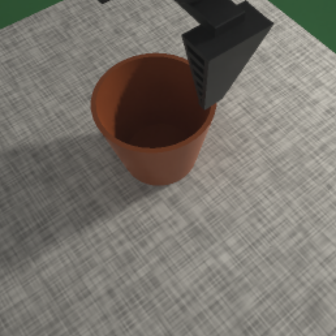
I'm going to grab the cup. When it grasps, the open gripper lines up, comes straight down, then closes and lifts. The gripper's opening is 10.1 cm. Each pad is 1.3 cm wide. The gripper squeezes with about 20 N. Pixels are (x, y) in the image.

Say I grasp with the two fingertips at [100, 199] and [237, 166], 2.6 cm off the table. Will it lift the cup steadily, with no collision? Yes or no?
No
